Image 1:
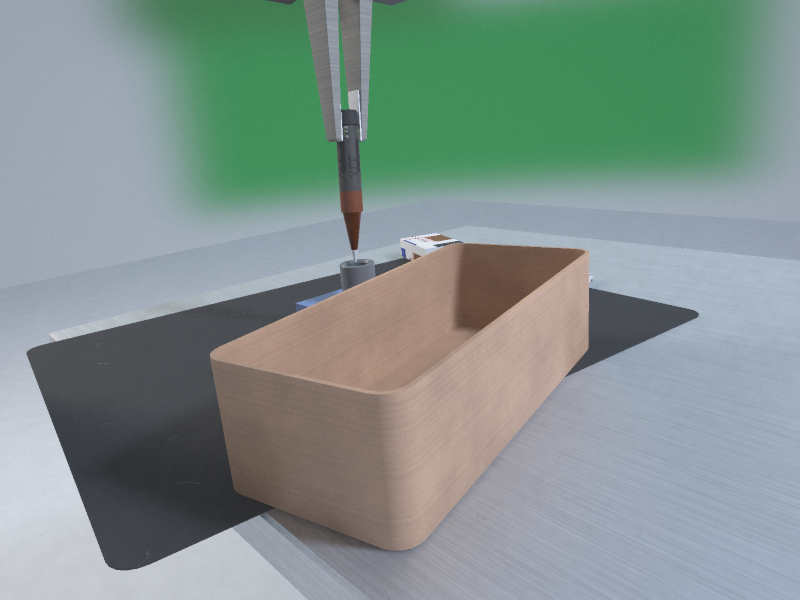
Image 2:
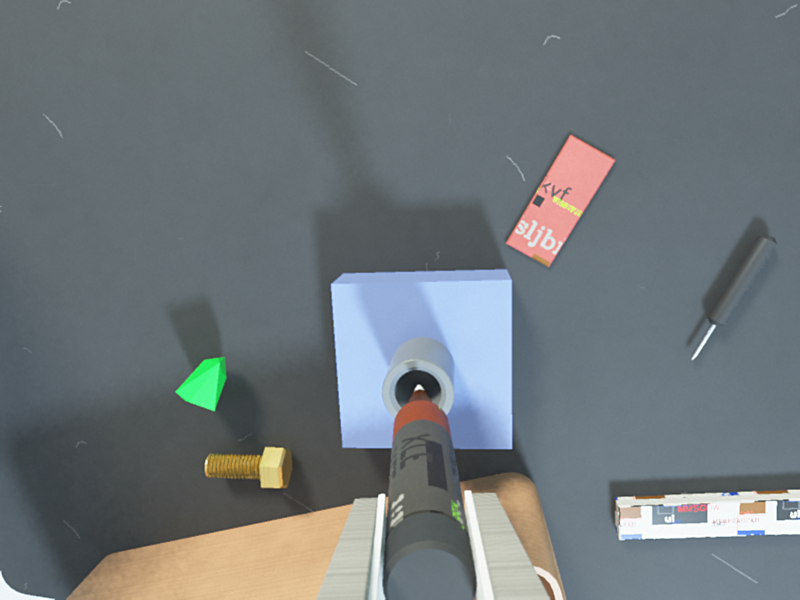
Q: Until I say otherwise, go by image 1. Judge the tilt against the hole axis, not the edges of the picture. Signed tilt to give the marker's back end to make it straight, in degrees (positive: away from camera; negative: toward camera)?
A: -6°
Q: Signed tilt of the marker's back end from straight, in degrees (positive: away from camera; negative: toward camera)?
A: +6°
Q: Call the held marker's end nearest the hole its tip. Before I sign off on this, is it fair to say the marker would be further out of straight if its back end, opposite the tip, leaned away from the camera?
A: Yes
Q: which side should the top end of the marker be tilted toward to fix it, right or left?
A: left
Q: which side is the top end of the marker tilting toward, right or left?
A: right
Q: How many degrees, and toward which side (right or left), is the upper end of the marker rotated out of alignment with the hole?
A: 2° to the right
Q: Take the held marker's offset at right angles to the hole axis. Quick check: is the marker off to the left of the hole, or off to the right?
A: It's off to the left.
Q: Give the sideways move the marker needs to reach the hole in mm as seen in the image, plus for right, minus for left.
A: +1 mm
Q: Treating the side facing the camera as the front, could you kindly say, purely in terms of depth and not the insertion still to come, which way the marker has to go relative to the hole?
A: Toward the front
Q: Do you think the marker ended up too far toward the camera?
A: No
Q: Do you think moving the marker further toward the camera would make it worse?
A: No
